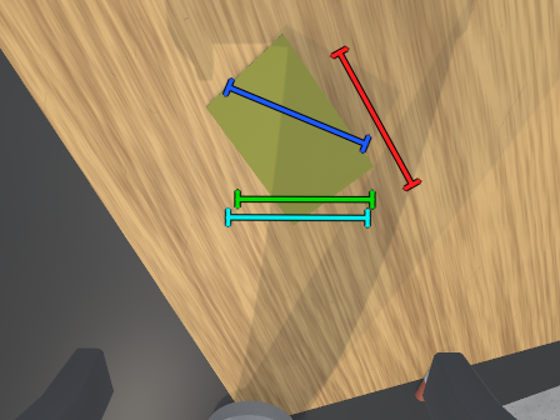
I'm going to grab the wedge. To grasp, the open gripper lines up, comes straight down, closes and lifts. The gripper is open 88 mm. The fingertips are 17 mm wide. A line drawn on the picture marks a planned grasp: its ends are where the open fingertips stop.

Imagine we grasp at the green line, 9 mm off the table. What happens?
It slips out as the fingers close.
